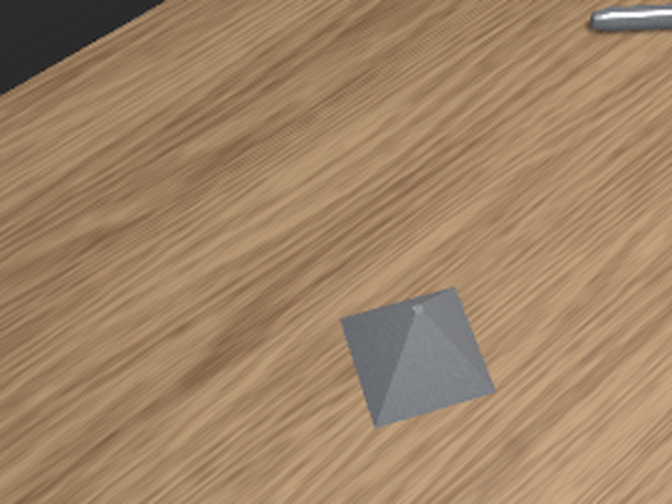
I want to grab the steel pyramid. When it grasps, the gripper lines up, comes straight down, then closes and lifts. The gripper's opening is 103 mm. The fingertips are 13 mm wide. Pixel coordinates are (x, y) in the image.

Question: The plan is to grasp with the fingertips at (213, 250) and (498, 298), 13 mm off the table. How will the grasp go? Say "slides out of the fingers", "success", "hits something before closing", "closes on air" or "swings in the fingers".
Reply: slides out of the fingers
